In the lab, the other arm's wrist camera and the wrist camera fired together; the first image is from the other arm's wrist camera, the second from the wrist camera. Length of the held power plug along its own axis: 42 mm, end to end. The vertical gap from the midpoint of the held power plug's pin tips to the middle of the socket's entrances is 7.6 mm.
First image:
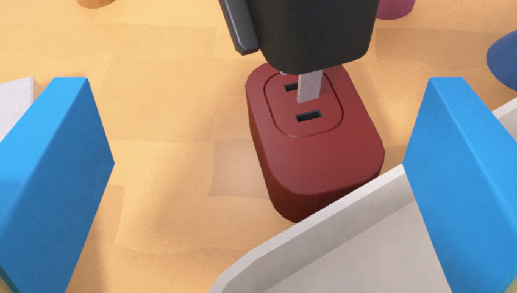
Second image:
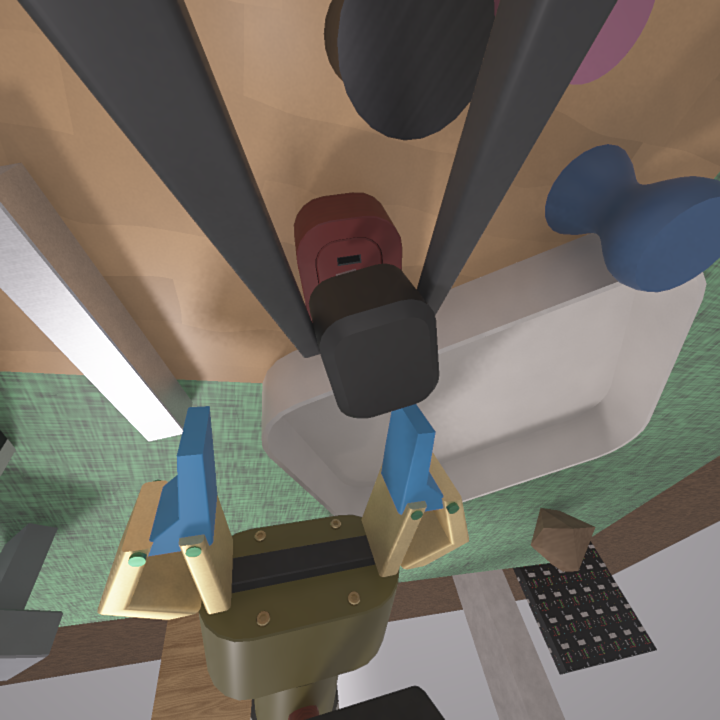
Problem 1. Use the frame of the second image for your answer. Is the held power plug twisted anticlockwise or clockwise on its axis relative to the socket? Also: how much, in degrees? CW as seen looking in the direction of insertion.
6 deg anticlockwise
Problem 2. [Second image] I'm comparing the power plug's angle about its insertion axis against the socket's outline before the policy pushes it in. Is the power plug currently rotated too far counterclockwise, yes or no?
Yes.
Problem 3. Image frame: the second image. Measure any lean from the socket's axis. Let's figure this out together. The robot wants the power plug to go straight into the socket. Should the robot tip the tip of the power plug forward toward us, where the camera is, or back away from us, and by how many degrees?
Forward toward us, 5 degrees.
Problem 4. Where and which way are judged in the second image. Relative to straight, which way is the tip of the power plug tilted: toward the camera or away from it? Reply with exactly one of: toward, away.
away
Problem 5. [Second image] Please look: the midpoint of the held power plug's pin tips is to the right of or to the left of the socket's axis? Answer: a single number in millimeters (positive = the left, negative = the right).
2
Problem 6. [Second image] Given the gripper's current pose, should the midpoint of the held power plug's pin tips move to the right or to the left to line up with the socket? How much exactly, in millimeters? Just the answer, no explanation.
2 mm right
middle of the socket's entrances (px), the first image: [302, 100]
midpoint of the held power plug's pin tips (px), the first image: [299, 85]
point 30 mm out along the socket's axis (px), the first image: [306, 24]
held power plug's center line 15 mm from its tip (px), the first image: [302, 44]
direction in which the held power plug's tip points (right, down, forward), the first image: [0.02, 0.63, 0.77]
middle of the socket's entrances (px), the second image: [350, 277]
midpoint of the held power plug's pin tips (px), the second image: [350, 291]
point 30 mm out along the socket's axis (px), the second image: [368, 333]
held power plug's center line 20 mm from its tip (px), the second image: [365, 323]
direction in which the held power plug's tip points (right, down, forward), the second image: [-0.23, -0.60, 0.77]
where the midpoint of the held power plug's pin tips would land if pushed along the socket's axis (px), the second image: [346, 278]
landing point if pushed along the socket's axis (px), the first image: [298, 102]
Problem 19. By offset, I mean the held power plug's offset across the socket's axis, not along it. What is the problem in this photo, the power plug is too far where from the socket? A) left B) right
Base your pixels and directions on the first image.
A
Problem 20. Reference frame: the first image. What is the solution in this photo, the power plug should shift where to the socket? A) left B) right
B
